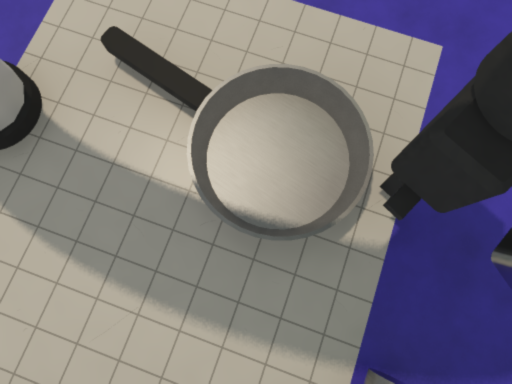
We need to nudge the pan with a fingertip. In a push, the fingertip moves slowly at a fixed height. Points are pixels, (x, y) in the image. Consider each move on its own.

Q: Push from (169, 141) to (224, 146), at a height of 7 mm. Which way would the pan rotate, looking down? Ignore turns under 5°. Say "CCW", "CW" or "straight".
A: straight

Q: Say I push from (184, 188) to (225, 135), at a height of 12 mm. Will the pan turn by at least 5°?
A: Yes.

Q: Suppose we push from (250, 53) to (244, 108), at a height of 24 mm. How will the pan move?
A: It slides, and turns counterclockwise by about 15° (seen from above).
